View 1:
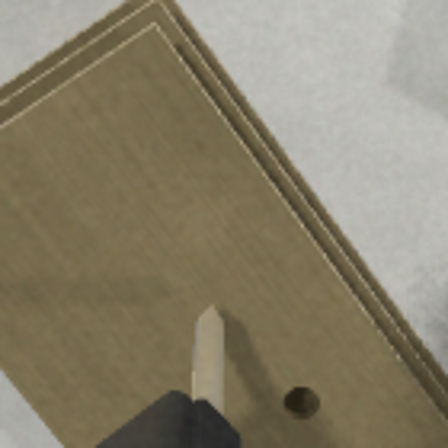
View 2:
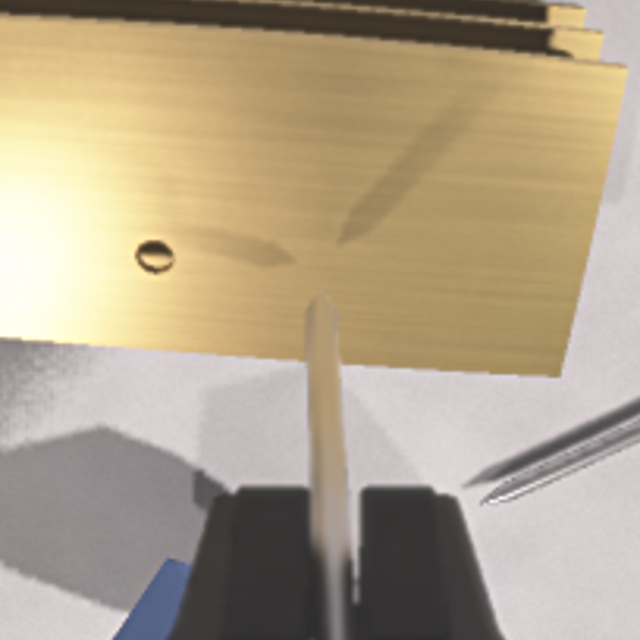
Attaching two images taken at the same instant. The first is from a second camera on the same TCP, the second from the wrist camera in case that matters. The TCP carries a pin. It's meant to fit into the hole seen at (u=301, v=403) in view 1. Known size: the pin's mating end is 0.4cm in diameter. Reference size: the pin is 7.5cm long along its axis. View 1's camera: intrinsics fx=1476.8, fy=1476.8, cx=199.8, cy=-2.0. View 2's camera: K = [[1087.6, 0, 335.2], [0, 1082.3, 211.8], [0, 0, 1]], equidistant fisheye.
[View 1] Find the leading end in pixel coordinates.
(210, 307)
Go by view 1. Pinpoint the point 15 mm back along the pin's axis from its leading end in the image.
(208, 356)
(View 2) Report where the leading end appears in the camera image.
(319, 289)
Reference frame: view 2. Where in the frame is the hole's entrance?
(154, 257)
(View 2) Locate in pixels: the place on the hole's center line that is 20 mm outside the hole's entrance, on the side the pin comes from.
(131, 338)
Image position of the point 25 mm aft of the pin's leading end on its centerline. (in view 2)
(325, 404)
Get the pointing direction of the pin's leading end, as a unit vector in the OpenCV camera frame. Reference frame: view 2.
[-0.04, -0.46, 0.89]
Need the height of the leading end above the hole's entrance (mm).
6.0
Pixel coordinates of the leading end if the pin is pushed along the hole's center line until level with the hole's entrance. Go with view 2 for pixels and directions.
(320, 266)
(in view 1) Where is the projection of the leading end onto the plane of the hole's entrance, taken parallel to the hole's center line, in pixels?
(210, 288)
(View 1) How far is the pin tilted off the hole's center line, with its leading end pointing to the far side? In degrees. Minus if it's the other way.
2
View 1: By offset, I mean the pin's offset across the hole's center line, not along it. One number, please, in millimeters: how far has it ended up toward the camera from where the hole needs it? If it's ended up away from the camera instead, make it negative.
+19.6 mm
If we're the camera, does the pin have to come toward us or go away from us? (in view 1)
away from us
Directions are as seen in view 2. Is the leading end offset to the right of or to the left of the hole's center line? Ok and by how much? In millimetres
22.8 mm right
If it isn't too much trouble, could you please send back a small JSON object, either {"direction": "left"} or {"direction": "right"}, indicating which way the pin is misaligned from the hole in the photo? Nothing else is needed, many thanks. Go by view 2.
{"direction": "right"}
